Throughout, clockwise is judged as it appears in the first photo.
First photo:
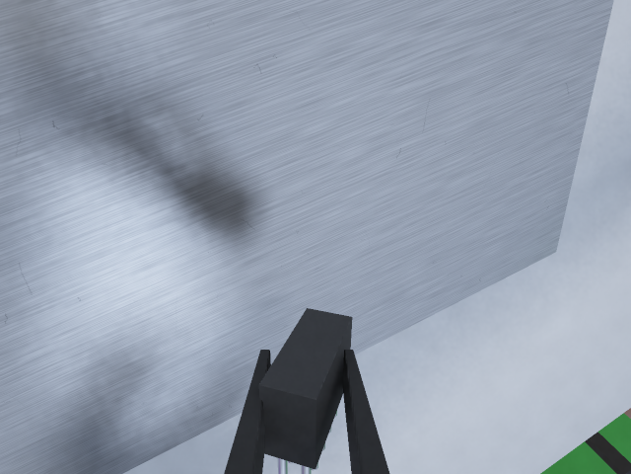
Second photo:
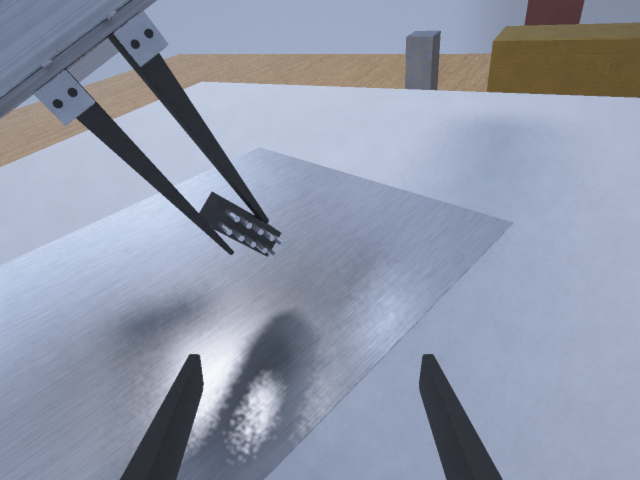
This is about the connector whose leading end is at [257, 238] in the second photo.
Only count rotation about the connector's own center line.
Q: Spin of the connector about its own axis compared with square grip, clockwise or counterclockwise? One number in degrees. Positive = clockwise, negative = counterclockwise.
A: 19.1
